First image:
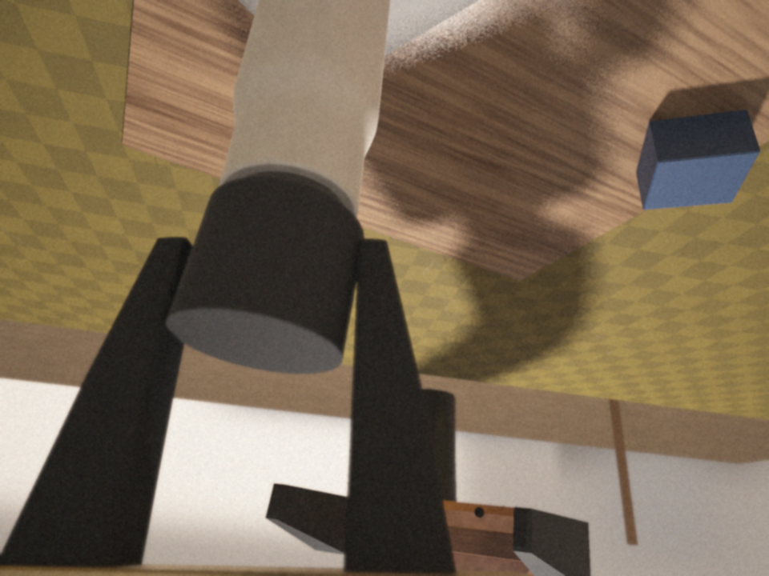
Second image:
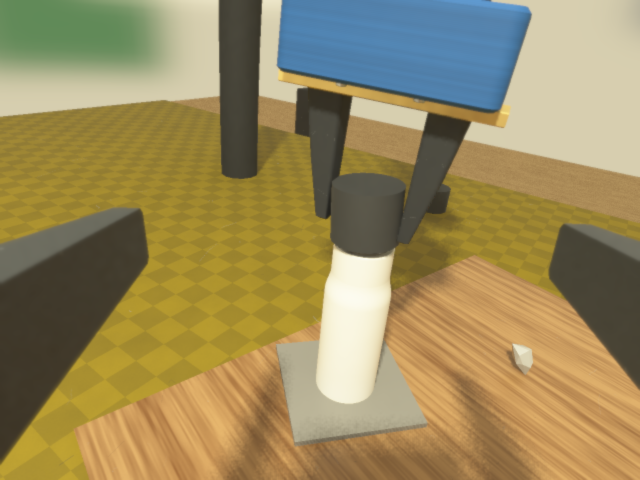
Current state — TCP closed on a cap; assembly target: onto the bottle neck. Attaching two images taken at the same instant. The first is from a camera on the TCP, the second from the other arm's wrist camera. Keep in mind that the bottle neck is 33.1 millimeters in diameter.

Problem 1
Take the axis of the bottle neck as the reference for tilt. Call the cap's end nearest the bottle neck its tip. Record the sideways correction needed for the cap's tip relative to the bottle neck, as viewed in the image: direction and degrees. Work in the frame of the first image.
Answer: Left, 3°
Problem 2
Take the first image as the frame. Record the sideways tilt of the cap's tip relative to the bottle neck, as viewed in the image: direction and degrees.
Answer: Right, 3°
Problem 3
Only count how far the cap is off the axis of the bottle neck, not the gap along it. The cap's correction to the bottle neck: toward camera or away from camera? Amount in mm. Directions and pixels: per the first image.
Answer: Toward camera, 2 mm.
